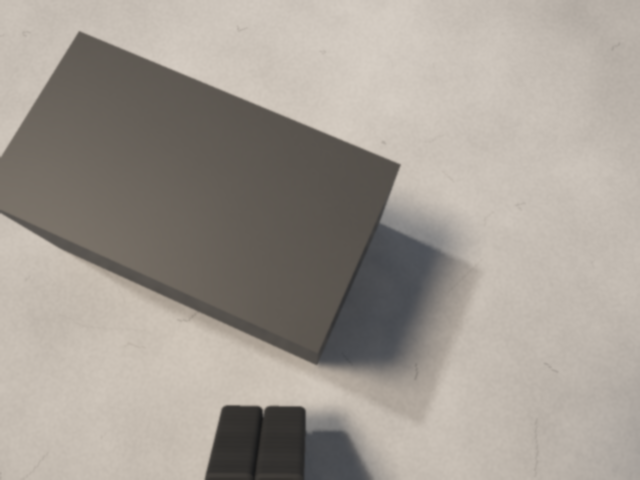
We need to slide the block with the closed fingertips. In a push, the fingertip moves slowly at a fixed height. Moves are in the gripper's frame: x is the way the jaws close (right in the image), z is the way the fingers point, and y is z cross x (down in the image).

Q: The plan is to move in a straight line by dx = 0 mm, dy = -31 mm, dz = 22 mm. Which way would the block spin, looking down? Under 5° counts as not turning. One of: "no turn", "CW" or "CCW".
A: CCW

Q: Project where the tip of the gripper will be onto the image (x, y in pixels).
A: (270, 236)

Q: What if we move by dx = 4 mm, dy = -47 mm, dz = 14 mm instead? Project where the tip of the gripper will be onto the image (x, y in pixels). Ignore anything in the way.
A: (287, 178)
